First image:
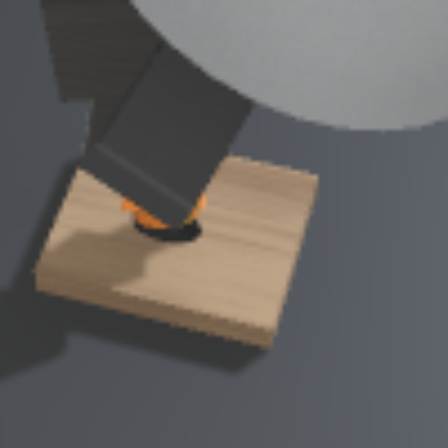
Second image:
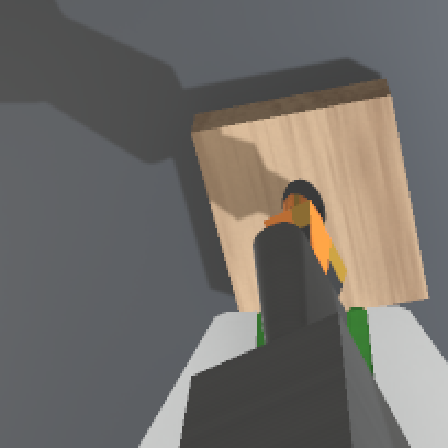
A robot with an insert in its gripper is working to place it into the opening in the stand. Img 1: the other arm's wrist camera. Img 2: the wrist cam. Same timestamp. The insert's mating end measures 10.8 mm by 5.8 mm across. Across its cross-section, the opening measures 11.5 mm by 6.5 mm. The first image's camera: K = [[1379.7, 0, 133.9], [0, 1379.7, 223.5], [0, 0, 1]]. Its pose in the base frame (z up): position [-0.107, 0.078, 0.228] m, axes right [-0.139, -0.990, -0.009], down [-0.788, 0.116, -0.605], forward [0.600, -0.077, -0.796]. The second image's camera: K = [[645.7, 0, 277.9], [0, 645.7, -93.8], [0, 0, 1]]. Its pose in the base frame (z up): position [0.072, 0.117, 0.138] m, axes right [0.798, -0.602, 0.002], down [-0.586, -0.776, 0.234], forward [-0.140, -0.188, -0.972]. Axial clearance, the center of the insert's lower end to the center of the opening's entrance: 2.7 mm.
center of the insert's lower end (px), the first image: (166, 215)
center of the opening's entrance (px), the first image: (166, 225)
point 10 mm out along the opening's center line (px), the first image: (167, 187)
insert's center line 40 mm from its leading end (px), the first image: (142, 37)
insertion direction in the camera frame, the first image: [0.01, 0.60, 0.80]
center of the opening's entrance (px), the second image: (304, 210)
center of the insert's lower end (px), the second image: (304, 221)
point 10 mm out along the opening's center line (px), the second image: (306, 255)
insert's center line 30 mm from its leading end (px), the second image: (311, 380)
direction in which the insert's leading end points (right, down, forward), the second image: [0.01, -0.14, 0.99]
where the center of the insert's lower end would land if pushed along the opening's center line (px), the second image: (303, 209)
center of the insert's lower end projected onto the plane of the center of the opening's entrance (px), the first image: (165, 225)
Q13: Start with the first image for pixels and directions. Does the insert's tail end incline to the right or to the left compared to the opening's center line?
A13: left
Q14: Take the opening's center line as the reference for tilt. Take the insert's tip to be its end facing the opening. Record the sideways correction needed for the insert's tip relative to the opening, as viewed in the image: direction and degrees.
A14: Left, 5°
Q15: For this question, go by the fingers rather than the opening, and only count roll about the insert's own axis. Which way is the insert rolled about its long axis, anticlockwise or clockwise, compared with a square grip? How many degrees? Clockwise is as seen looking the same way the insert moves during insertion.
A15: anticlockwise, 24 degrees
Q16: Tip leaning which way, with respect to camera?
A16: Toward the camera.
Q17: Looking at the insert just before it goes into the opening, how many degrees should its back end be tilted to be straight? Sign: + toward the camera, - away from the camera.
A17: +2°
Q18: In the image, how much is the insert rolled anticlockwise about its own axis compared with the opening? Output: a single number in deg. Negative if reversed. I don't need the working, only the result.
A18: 15
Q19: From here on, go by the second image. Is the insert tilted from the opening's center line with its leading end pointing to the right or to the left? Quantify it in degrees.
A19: right, 1 degree
